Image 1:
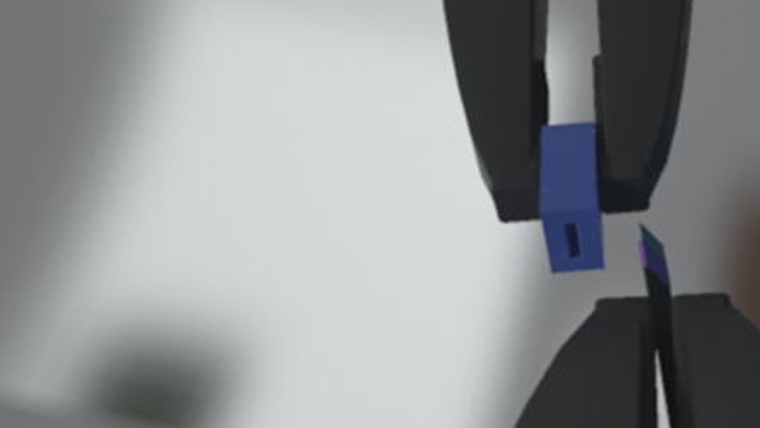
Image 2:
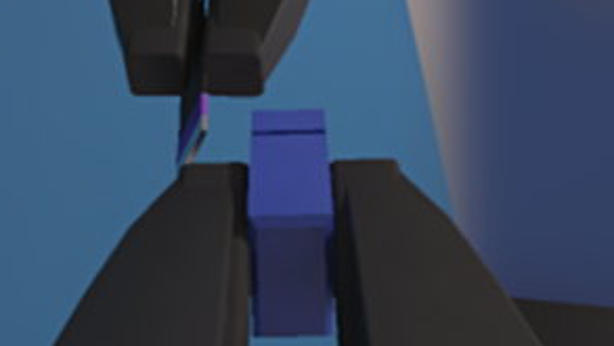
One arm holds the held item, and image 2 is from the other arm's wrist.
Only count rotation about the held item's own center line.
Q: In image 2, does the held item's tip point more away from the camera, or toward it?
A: Toward

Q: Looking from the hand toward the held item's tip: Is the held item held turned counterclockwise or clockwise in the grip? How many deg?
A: 26.0 degrees counterclockwise

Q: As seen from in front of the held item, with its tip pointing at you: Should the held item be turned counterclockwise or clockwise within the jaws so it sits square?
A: Counterclockwise
